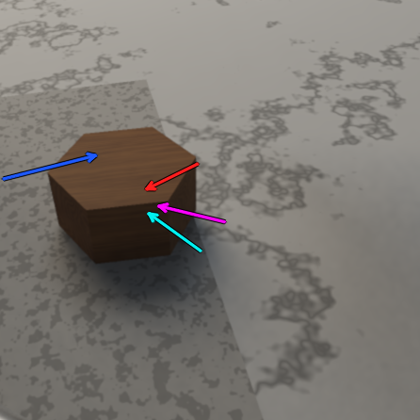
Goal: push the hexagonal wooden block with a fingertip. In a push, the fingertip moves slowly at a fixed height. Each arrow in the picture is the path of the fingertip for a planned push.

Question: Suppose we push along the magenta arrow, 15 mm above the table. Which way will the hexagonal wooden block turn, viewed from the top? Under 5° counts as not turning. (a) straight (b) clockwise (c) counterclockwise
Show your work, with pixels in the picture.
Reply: The push goes from (224, 221) to (159, 206).
In the picture, it goes mostly left.
The center of mass is at (125, 192). Projected to the push's height, it's at (126, 198).
The push's line passes through the center of mass.
Pushing left, through the center of mass, slides it with almost no turn.
Answer: a
